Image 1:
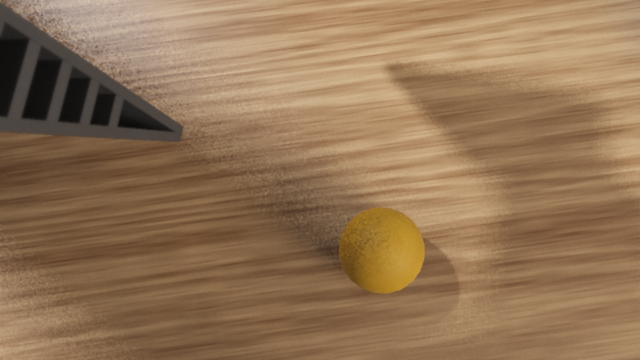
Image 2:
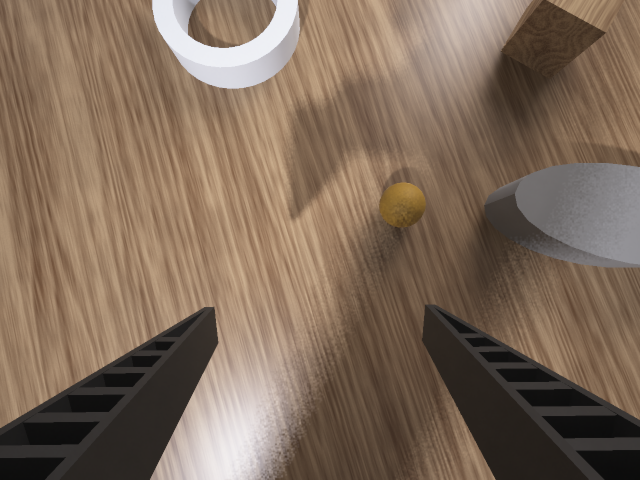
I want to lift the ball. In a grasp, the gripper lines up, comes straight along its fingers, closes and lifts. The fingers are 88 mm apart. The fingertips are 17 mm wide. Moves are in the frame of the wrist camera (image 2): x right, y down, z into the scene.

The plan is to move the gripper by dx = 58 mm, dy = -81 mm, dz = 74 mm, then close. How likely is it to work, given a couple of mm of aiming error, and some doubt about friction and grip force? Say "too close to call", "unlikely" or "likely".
unlikely

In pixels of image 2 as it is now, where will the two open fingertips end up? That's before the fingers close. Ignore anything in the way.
(340, 174) and (469, 173)

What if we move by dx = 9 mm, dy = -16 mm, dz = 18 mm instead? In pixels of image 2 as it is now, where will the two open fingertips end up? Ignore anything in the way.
(247, 281) and (428, 278)

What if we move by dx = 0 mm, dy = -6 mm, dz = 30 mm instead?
(237, 297) and (404, 295)
